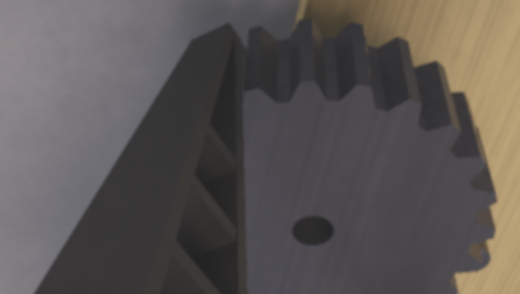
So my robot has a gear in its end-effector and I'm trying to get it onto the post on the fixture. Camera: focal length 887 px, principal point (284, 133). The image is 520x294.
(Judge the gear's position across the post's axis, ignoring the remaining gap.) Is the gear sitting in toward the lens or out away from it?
in
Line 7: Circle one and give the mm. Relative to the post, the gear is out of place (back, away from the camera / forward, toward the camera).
Forward, toward the camera, 26.6 mm
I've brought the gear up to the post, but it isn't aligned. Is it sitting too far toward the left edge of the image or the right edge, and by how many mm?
The left edge, 23.2 mm
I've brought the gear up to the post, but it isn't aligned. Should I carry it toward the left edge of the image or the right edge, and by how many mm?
The right edge, 23.2 mm
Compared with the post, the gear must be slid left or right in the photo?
Right
